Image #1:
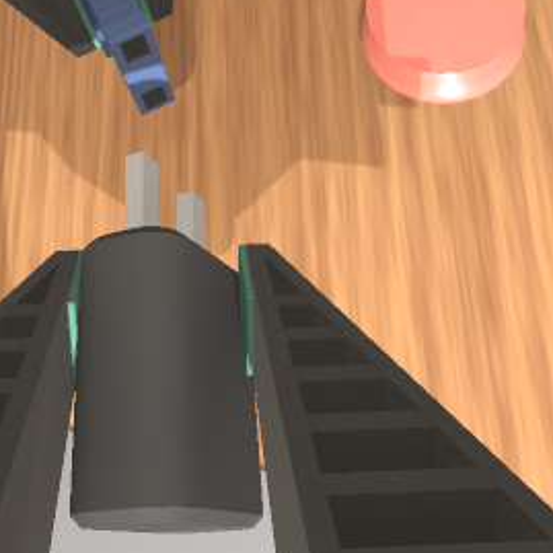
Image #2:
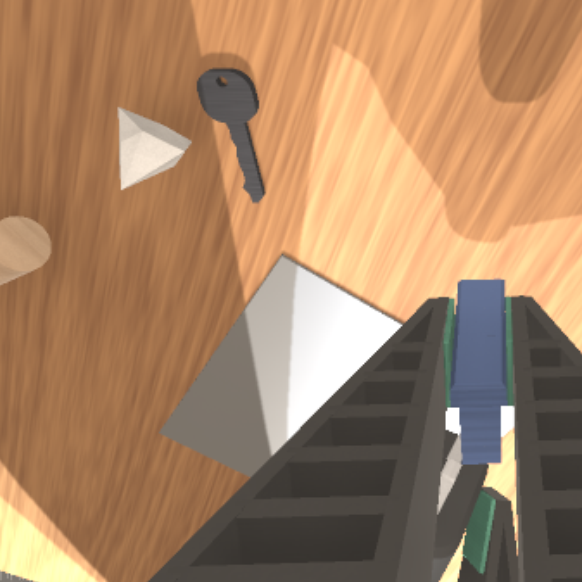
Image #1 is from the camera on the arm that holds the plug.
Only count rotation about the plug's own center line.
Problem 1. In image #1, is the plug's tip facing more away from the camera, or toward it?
away

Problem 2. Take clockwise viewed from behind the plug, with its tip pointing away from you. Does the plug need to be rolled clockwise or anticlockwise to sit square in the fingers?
clockwise
